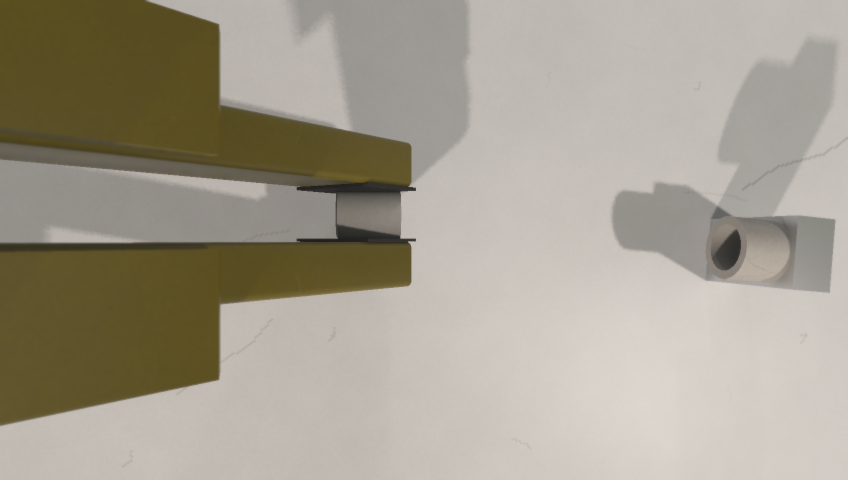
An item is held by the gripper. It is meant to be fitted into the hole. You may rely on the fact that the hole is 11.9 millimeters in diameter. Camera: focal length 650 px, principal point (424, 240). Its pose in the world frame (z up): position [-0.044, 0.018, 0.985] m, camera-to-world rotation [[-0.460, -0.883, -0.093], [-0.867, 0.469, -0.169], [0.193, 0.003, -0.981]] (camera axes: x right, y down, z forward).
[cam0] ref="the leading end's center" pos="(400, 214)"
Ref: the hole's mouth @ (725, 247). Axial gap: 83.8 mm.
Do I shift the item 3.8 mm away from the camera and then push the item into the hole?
No. That move goes the wrong way. Tilt the item's tail end 5 deg up in the image and 6 deg toward the camera, pivoting on its leading end. Move the item 3.8 mm toward the camera. Then guide it straight in.
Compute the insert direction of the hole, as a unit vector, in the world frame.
[-0.55, -0.84, 0.00]
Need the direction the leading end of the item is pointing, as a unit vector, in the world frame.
[-0.47, -0.88, 0.11]
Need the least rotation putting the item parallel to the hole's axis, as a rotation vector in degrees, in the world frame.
[5, -3, -5]
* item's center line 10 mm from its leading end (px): (357, 214)
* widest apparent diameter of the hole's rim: 46 px
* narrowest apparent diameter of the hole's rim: 30 px
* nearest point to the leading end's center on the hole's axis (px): (402, 215)
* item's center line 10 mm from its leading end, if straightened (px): (357, 210)
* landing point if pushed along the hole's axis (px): (716, 245)
